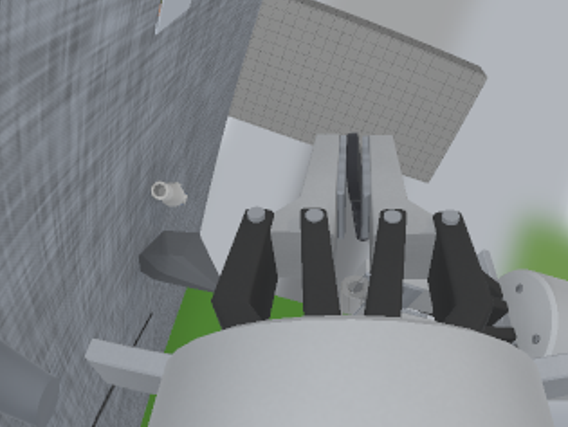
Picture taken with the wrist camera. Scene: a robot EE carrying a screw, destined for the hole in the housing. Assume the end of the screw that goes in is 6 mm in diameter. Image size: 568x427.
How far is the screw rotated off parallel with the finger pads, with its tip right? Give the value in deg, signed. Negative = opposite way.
6
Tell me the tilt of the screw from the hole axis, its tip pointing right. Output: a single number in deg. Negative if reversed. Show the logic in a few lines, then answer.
Tip at (363, 236)
30 mm back along its center line: (356, 182)
If it were straight, that would be at (365, 177)
The difference has a component of 9.0 px left
At about 2.81 px/mm, that's 9.0 / 2.81 = 3.2 mm
Its rear end leans asin(3.2 / 30) = 6° that way, so its tip points right
Answer: 6
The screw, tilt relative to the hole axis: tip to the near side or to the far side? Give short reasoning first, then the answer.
If it were straight, the screw would be seen about 45° from end-on
It's seen about 40° from end-on
Its rear end leans 45 - 40 = 5° to the near side, so its tip points to the far side
Answer: Far side
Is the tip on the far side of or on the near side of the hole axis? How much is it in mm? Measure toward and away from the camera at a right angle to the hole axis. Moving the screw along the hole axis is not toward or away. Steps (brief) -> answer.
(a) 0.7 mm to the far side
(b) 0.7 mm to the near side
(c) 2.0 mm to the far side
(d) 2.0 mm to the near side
Tip at (363, 236), hole at (355, 286)
Gap along the axis ≈ 30.3 mm
Pushed straight in, it lands at (361, 282)
Its miss has a component of 3.5 px to the far side
Scale that way ≈ 1.72 px/mm
Offset = 3.5 / 1.72 = 2.0 mm
Answer: c
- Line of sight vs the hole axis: 38°
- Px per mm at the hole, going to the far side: 1.7
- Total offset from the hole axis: 3.4 mm
